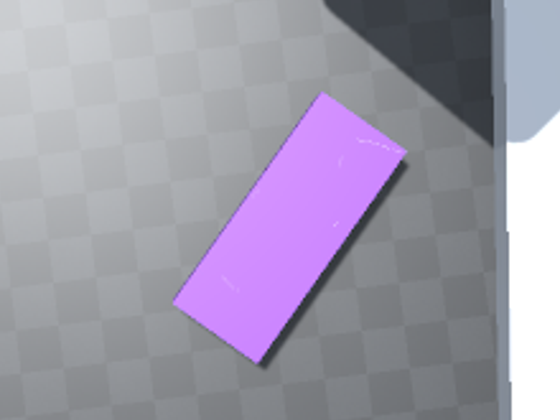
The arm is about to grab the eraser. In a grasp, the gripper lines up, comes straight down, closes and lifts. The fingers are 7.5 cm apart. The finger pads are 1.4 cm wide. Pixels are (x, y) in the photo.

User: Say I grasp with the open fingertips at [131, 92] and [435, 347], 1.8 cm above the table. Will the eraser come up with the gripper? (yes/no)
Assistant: no
